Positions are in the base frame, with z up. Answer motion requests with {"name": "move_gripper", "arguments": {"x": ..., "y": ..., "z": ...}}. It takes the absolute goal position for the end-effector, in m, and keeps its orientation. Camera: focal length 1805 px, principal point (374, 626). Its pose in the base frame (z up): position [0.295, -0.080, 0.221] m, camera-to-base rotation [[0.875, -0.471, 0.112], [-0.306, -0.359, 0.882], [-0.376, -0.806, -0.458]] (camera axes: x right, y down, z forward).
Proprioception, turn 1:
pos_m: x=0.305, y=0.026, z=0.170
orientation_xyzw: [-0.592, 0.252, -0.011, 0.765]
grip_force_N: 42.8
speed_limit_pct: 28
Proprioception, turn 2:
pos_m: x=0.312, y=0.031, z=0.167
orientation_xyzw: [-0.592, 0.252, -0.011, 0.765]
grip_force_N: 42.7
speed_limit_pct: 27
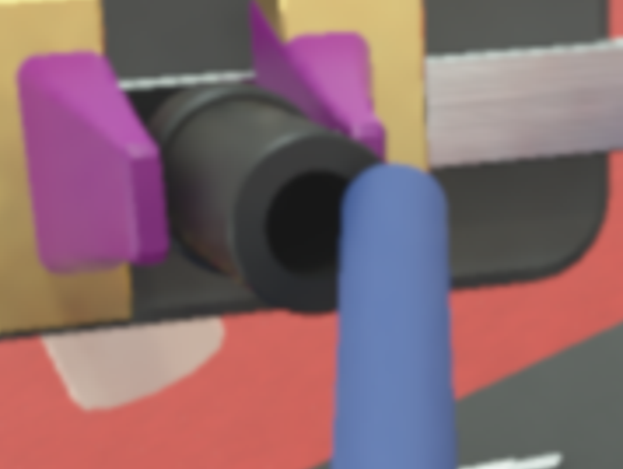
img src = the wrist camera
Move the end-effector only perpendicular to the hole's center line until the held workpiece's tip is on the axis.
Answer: {"name": "move_gripper", "arguments": {"x": 0.305, "y": 0.031, "z": 0.168}}
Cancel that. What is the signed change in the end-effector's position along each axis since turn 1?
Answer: x=0.007, y=0.005, z=-0.003
